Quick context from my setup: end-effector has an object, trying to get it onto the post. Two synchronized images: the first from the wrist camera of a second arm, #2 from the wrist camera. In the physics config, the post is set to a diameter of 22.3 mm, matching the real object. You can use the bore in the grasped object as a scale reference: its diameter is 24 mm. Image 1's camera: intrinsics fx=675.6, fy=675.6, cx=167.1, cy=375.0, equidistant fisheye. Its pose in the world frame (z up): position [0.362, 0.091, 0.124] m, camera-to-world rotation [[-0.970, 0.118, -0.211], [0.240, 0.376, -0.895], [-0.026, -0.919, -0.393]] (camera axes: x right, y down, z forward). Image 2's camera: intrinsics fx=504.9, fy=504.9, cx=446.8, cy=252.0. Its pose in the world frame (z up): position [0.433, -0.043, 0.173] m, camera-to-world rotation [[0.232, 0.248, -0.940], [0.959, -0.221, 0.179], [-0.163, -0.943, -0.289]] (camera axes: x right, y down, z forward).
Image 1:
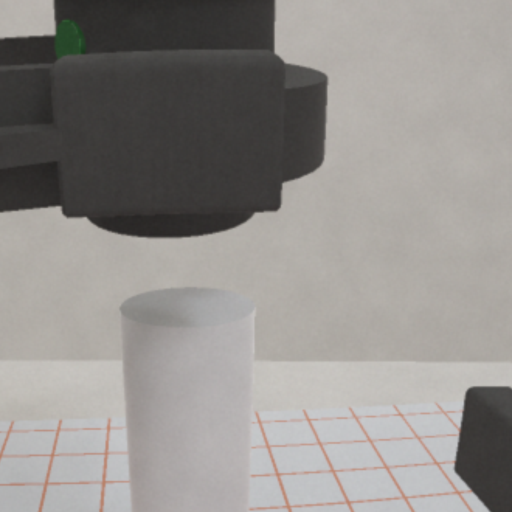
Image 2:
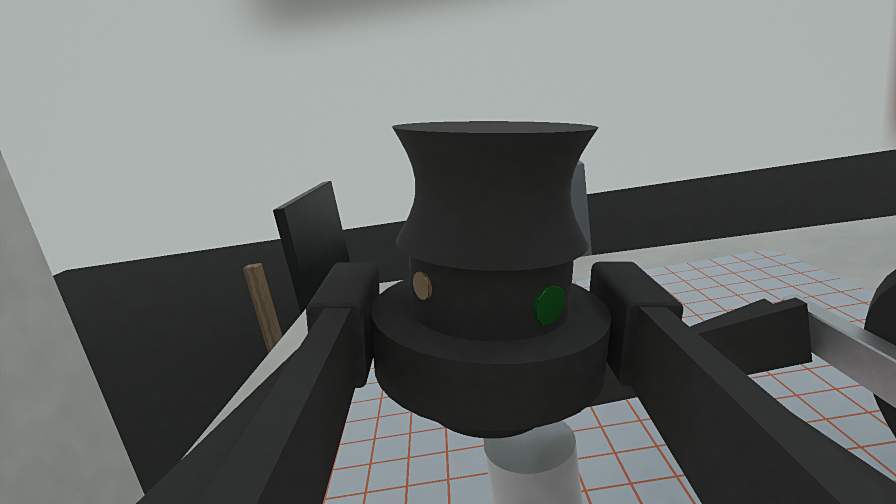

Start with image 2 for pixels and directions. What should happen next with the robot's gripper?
Tilt the object's top 9 degrees to the left, pivoting on its bottom. Shift the object 8.4 mm to the right and 2.5 mm away from the viewer. Then slide it straight on.

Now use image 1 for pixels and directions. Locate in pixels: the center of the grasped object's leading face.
(170, 208)

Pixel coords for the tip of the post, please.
(187, 305)

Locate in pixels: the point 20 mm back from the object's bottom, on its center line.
(167, 93)

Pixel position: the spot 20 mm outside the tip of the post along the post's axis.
(184, 184)

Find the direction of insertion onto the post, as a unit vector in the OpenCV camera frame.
[0.03, 0.92, 0.39]

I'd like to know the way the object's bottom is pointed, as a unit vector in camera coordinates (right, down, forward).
[0.03, 0.84, 0.54]

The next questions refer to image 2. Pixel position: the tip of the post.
(528, 440)

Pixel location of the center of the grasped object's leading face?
(486, 399)

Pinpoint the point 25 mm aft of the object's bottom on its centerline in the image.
(489, 298)

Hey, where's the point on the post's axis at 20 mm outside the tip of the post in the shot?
(518, 368)

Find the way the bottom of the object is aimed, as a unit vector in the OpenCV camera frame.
[0.00, 0.96, 0.30]

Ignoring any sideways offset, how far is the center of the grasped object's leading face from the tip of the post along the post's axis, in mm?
14.8 mm

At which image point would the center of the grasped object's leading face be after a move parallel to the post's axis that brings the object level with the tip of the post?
(495, 451)

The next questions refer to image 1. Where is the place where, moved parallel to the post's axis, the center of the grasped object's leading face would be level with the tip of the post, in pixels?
(172, 291)
